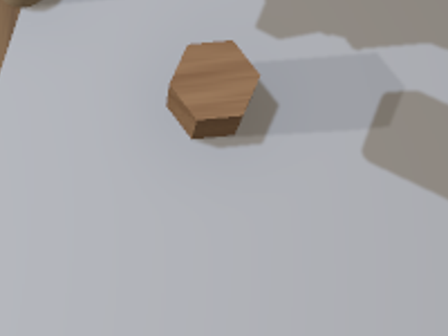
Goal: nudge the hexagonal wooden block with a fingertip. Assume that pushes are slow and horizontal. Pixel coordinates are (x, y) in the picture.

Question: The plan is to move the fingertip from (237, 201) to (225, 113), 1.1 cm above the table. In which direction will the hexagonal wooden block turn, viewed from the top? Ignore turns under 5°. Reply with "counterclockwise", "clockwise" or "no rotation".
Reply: counterclockwise
